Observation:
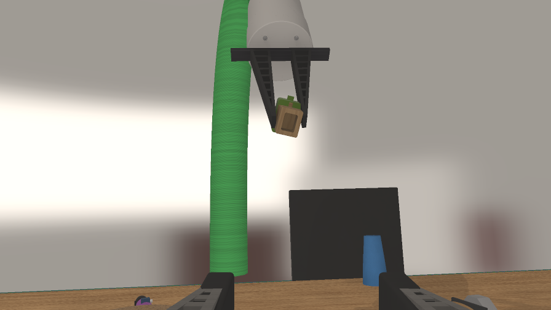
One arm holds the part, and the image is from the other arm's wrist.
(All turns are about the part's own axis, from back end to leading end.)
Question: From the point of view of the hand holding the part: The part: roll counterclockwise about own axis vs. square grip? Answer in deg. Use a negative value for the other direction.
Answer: 14

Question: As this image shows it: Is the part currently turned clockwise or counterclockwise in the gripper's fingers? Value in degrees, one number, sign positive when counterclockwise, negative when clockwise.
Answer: -14

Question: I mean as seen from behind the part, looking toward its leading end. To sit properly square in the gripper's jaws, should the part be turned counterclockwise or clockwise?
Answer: clockwise

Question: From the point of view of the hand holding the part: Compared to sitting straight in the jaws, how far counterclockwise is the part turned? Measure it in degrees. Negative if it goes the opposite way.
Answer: 14

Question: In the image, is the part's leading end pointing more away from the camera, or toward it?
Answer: toward
